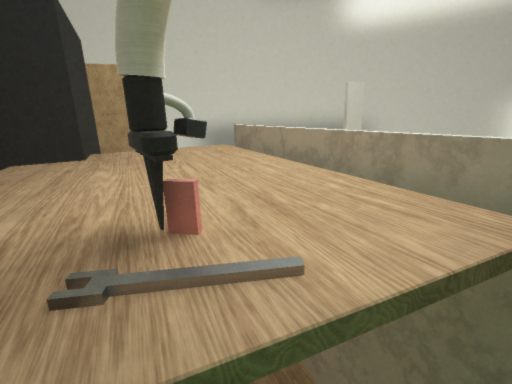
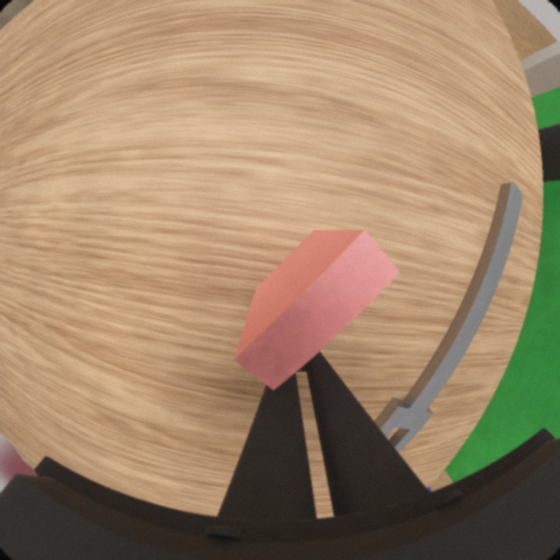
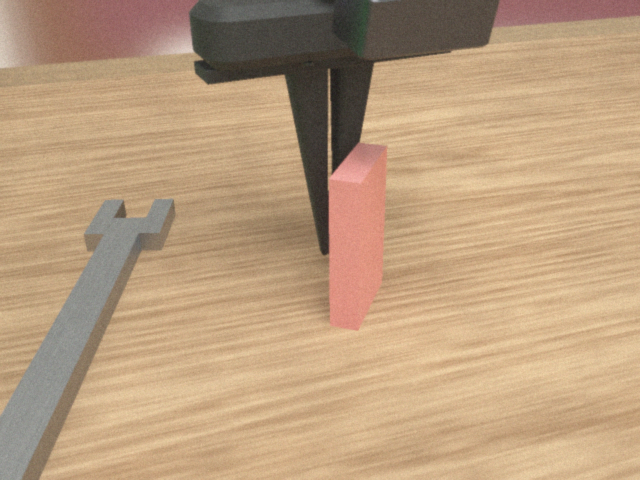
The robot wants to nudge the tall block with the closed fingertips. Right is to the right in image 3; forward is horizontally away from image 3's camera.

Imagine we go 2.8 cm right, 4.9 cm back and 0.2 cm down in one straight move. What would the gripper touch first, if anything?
The tall block
